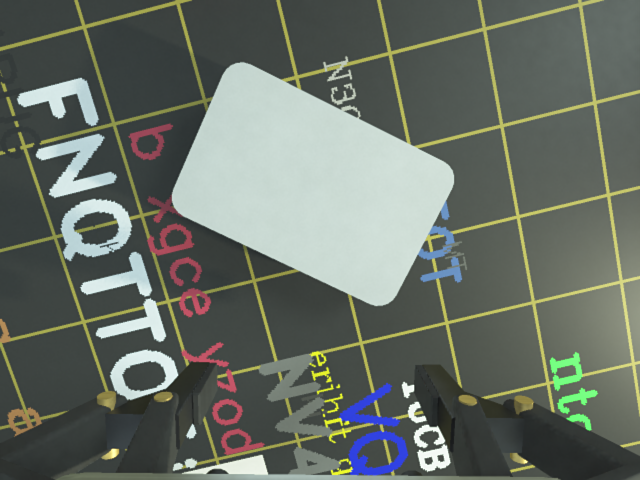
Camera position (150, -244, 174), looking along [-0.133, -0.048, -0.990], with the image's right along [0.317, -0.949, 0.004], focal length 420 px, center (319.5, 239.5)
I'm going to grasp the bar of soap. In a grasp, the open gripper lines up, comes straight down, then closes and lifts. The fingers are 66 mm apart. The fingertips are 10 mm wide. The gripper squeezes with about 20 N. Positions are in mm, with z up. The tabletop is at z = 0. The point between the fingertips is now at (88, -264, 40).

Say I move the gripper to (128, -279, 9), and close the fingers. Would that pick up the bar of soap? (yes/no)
no

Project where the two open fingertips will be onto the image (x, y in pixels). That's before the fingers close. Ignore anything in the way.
(304, 259) and (468, 261)

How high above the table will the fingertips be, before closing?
9 mm

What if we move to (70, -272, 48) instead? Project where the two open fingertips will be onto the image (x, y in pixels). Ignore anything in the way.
(223, 442) and (426, 444)

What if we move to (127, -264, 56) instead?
(243, 277) and (474, 280)

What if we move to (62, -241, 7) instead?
(167, 377) and (324, 379)
